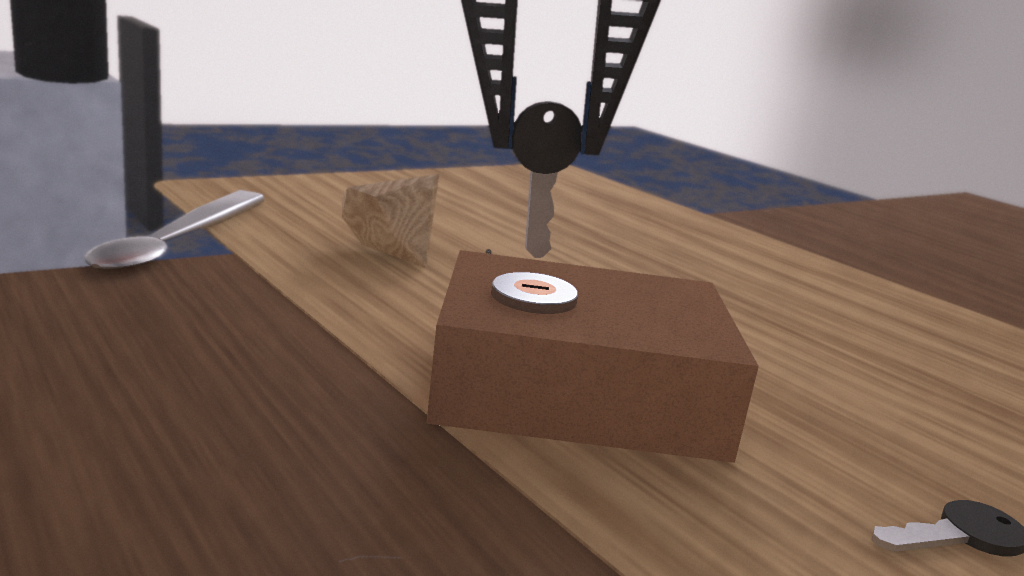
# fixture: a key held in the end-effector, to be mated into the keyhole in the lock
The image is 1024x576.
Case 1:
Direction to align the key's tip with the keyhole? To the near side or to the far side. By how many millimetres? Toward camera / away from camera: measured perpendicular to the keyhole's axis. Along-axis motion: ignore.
far side, 3.6 mm
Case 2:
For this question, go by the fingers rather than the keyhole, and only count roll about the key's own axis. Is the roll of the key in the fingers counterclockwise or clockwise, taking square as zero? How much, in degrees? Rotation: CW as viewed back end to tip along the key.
counterclockwise, 16.5°
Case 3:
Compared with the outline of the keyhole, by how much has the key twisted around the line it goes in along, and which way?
Anticlockwise, 16.5°.
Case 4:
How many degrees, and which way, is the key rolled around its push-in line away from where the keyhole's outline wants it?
16.5° counterclockwise.
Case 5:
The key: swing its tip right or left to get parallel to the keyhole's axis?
left
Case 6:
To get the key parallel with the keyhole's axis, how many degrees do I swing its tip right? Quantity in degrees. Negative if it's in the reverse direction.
-3.2
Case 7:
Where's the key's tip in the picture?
(537, 256)
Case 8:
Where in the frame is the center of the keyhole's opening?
(535, 287)
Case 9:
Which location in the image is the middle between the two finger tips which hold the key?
(546, 149)
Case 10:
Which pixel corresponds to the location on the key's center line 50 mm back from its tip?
(549, 105)
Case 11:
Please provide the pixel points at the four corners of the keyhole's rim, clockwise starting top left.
(521, 283), (548, 287), (548, 290), (521, 286)
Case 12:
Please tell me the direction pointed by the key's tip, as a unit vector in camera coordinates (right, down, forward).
[-0.06, 0.92, 0.39]
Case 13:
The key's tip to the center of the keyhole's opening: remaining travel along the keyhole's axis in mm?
12.0 mm
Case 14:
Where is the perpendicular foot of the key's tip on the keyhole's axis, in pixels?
(540, 253)
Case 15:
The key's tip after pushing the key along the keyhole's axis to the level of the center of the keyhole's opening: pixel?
(532, 290)
